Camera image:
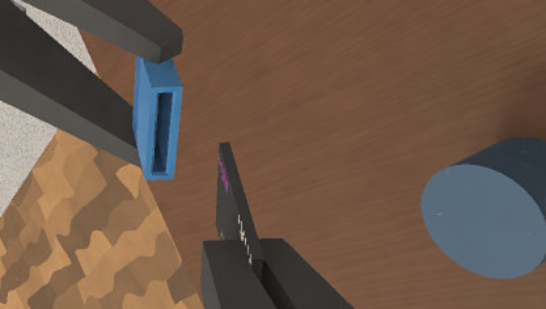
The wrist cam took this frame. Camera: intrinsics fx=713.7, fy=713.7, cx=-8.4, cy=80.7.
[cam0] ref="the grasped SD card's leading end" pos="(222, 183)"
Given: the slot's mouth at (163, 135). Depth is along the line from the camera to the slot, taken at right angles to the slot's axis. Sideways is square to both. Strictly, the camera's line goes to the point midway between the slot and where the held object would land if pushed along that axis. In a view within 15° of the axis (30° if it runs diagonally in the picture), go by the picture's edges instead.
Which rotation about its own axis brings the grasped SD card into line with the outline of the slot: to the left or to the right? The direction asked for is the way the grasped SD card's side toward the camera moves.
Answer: right
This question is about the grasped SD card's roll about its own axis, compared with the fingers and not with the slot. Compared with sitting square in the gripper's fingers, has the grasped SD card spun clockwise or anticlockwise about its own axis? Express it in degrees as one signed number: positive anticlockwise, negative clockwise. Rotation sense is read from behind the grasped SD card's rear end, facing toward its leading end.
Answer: 4
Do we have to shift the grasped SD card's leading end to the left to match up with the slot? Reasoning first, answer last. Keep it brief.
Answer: Leading end at (222, 183), slot at (163, 135)
Gap along the axis ≈ 22.0 mm
Pushed straight in, it lands at (199, 123)
Its miss has a component of 38.4 px to the right
Scale that way ≈ 4.14 px/mm
Offset = 38.4 / 4.14 = 9.3 mm
=> yes
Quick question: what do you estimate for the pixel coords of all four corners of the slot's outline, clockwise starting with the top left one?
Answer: (159, 94), (173, 93), (166, 173), (153, 173)
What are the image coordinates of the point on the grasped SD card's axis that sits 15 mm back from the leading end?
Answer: (235, 234)
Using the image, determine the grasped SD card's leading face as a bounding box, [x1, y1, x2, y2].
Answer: [215, 141, 229, 222]
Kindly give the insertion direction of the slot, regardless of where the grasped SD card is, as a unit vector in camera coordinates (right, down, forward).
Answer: [0.02, -0.56, 0.83]
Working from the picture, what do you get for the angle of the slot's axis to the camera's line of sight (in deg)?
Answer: 40°
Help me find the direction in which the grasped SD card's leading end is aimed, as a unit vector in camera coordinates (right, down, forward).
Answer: [0.08, -0.57, 0.82]
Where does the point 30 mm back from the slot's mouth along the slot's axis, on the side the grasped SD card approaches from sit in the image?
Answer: (188, 221)
